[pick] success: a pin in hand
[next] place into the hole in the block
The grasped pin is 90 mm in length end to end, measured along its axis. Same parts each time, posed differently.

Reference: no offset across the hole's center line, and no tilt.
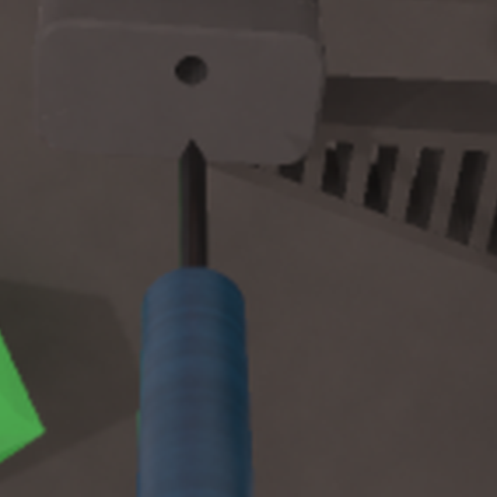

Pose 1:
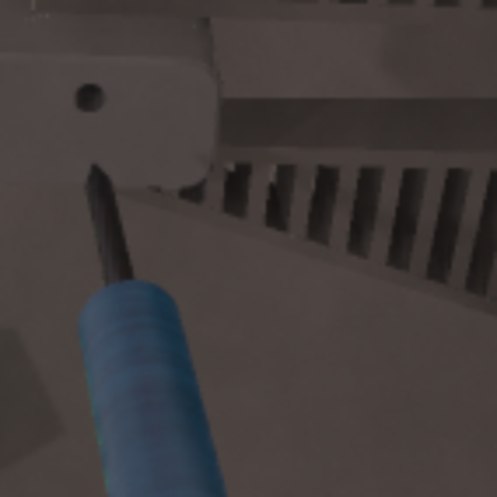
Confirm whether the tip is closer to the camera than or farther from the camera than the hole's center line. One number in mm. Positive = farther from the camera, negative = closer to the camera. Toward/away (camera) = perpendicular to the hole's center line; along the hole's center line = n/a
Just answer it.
-1.1

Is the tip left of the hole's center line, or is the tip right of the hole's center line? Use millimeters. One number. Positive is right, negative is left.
0.0

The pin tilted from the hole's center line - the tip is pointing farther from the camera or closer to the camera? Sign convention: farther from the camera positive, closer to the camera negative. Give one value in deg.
1.0
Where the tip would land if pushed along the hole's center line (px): [89, 90]
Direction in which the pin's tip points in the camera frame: [-0.15, -0.64, 0.75]

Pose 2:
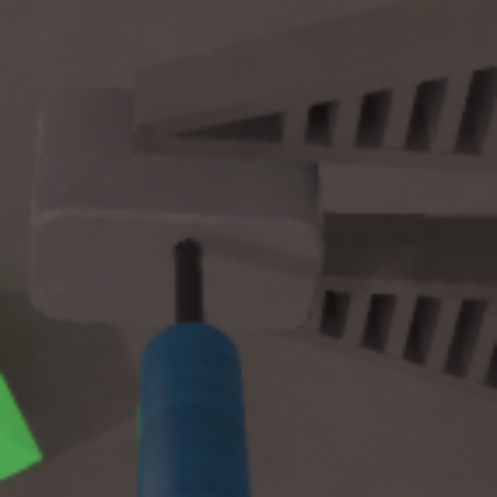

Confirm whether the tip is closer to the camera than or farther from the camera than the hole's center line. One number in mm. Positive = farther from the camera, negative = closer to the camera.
-2.7

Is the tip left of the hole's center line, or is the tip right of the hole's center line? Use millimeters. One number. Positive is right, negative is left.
-0.1

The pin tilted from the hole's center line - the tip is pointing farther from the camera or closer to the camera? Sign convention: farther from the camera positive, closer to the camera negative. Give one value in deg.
16.9
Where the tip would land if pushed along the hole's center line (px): [187, 237]
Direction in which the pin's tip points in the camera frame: [-0.01, -0.53, 0.85]

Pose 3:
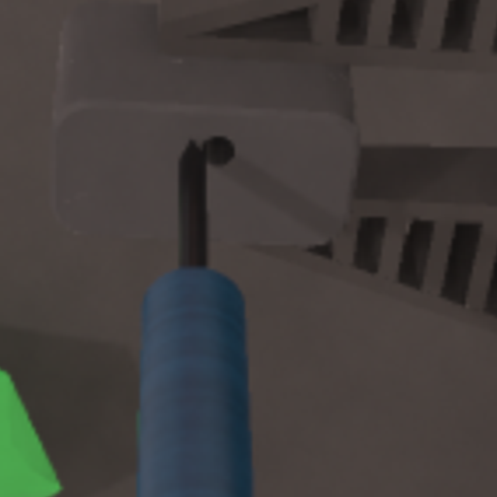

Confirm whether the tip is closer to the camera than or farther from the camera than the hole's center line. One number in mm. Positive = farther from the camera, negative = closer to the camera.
-1.7

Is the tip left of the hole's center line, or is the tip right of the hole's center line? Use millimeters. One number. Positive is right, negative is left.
-3.2

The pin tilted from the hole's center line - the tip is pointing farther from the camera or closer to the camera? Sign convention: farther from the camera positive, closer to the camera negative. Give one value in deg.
0.0
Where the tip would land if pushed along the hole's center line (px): [192, 140]
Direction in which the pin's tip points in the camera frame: [0.00, -0.68, 0.73]

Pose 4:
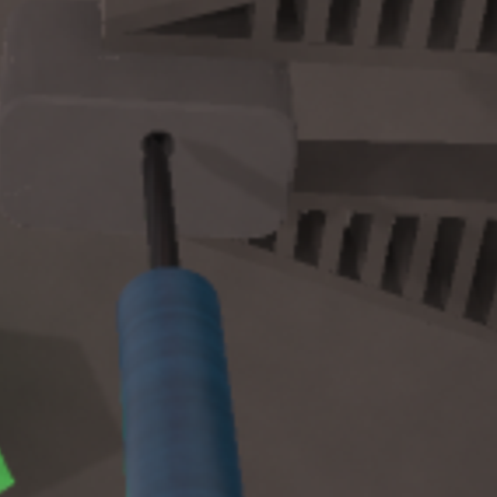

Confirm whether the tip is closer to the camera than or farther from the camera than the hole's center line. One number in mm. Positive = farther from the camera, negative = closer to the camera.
-3.4

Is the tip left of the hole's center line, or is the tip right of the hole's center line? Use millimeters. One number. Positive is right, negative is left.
-0.6

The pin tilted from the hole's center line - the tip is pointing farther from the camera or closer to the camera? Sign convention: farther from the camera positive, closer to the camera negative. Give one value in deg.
0.0
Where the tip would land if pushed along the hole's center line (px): [153, 122]
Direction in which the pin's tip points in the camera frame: [-0.06, -0.68, 0.73]

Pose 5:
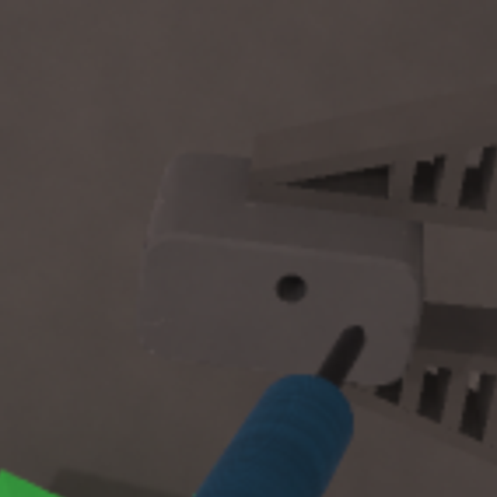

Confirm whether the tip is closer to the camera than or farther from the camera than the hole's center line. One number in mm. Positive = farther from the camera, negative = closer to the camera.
0.4

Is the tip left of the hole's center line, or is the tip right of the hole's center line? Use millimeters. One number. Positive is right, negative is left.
9.6

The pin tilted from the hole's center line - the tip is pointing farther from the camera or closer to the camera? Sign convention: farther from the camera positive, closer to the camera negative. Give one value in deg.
11.4
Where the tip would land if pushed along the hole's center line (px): [361, 296]
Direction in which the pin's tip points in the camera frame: [0.28, -0.38, 0.88]
